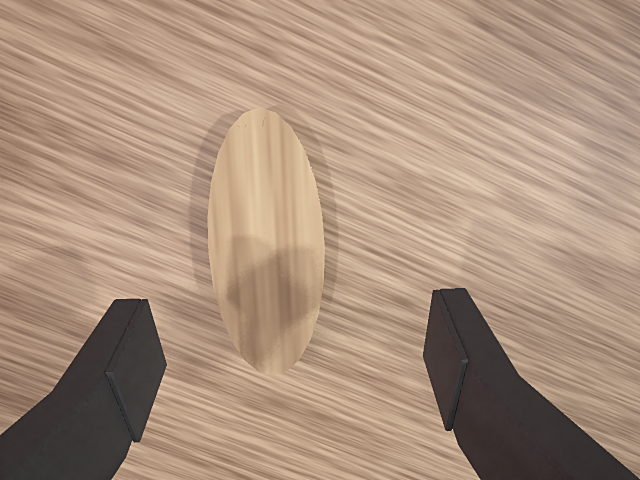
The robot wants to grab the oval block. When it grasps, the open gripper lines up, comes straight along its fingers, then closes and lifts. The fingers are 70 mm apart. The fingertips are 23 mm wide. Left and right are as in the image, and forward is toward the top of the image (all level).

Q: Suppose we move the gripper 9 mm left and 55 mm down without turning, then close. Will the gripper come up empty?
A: No

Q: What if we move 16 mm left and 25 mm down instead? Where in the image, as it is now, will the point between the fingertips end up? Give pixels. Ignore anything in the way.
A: (247, 297)

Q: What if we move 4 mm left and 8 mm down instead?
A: (280, 316)
